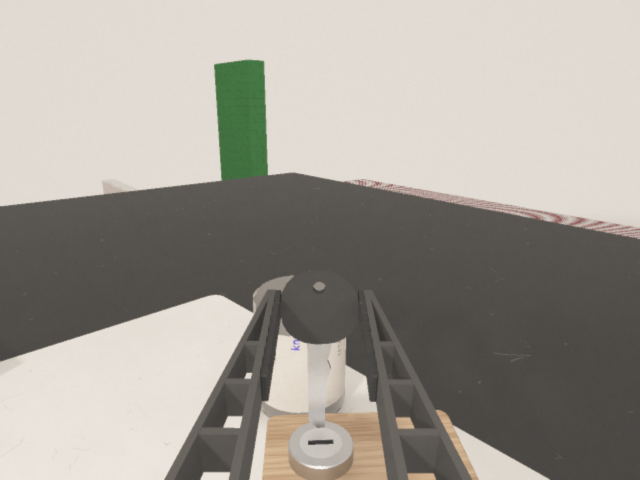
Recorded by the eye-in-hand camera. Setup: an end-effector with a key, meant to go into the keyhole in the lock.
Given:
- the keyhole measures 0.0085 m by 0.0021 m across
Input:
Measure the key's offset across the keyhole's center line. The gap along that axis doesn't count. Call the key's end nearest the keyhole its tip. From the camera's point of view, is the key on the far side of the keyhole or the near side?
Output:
The far side
